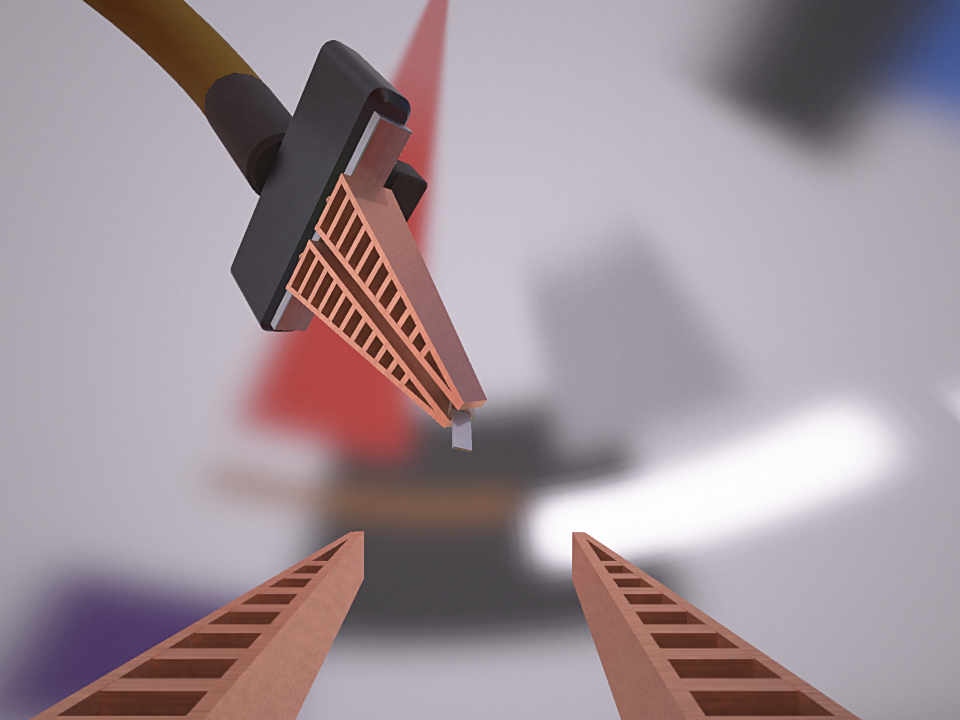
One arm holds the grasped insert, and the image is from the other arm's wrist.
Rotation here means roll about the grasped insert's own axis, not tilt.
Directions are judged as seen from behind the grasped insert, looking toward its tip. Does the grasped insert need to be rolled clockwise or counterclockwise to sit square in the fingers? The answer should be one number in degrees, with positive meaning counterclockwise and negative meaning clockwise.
11
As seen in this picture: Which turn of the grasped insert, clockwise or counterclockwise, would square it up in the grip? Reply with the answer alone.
Clockwise
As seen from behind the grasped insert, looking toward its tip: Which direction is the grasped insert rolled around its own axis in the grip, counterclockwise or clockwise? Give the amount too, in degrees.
Clockwise, 11°
